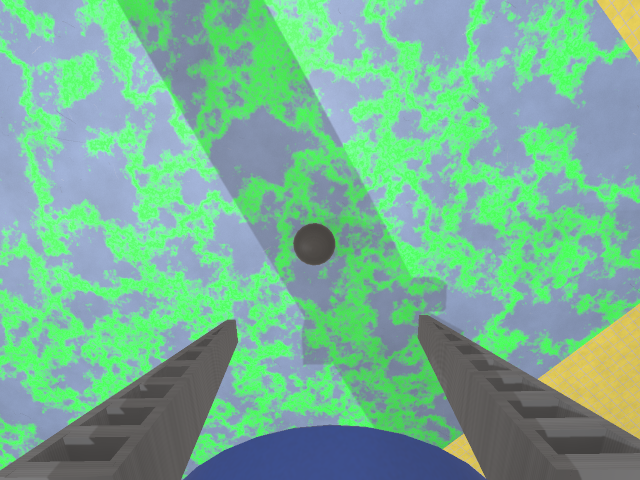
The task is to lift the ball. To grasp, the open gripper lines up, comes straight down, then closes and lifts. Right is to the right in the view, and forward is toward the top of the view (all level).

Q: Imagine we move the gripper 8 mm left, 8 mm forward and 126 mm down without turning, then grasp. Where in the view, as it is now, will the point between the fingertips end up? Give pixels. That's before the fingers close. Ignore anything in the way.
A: (317, 250)

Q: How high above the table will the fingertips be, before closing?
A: 25 mm

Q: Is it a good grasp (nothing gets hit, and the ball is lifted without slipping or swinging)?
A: Yes
